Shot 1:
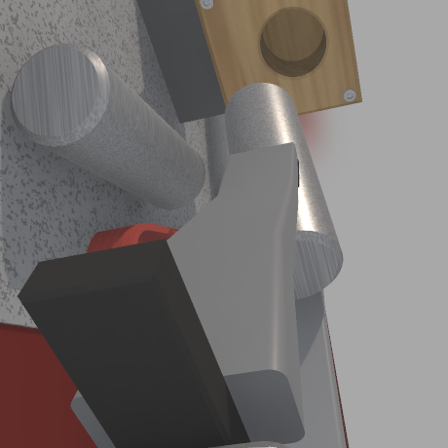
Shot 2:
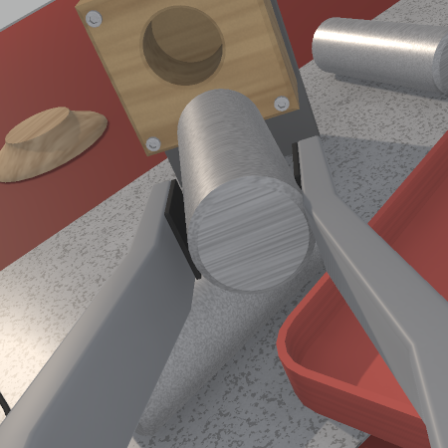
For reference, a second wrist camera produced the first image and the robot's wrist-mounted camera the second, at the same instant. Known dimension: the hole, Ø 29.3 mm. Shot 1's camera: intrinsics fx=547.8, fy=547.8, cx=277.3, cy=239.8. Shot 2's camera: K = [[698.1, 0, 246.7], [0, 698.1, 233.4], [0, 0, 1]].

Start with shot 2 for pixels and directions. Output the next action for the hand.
Tilt the gripped component's rear end 6 degrees left and 12 degrees away from the camera, pivoting on its tip. Shift the gripped component 18.0 mm left and 7.7 mm towards the camera. Then guide it straight in.
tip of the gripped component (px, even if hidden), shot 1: (259, 113)
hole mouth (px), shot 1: (293, 44)
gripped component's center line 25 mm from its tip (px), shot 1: (267, 149)
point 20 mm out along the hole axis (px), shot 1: (293, 58)
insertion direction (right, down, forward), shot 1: [0.02, -0.57, 0.82]
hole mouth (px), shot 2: (182, 49)
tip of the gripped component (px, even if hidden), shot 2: (220, 130)
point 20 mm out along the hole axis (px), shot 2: (176, 69)
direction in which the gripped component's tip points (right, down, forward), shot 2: [-0.12, -0.41, 0.91]
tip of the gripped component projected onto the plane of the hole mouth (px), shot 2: (226, 79)
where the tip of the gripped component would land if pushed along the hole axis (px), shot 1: (263, 77)
